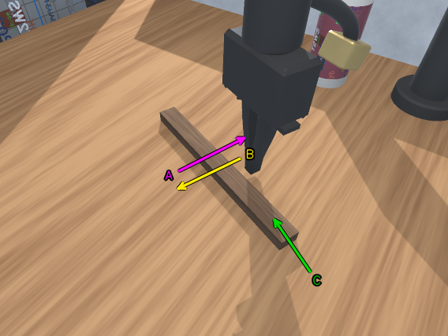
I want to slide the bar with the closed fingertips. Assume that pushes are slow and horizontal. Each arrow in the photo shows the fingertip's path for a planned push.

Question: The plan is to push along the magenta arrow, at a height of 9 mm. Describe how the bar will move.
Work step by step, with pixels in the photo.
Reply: The push goes from (179, 170) to (244, 138).
In the photo, it goes mostly right.
The center of mass is at (217, 166).
The push's line passes above the center of mass.
Pushing right, above the center of mass, turns it clockwise.
Answer: It slides, and turns clockwise by about 30° (seen from above).
